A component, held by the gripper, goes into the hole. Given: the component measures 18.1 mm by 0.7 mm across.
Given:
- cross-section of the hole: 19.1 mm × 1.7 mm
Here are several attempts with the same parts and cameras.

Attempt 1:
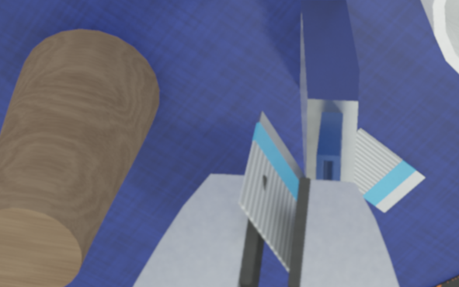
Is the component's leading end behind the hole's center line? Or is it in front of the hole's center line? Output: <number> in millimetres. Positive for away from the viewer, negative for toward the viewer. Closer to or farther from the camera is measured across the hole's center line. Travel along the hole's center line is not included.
-12.3
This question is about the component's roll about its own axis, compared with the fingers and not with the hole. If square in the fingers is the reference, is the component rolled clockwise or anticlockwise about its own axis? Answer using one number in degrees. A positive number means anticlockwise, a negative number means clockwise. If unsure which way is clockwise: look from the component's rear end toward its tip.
30
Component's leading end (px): (284, 147)
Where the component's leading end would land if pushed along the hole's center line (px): (285, 143)

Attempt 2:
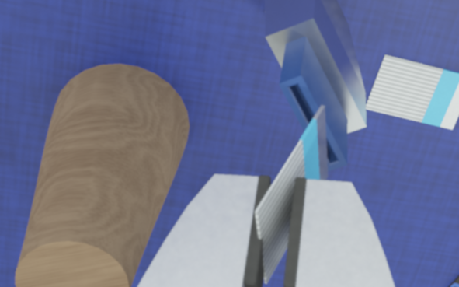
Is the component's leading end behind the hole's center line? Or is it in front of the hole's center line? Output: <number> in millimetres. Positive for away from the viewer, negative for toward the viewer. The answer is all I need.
1.5
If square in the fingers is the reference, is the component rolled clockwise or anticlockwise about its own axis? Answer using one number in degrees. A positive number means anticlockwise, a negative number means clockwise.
3
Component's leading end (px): (324, 142)
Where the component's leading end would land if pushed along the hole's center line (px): (325, 132)
